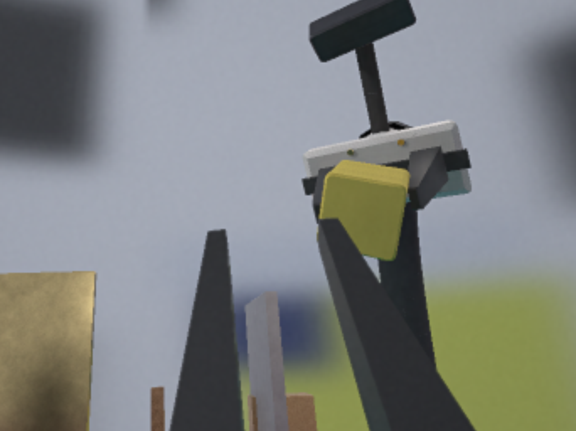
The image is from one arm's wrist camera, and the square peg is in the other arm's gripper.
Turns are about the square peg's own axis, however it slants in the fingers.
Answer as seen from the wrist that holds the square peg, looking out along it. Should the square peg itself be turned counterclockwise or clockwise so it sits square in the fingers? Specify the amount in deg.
21.0° clockwise

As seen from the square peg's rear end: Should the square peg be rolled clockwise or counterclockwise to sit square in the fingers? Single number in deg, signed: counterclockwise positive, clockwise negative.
-21.0

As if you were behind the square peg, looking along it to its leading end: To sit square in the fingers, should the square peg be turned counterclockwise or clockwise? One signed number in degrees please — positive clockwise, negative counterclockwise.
21.0

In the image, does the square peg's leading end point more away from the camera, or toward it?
toward

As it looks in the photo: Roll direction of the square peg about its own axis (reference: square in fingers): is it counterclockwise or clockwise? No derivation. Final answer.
clockwise
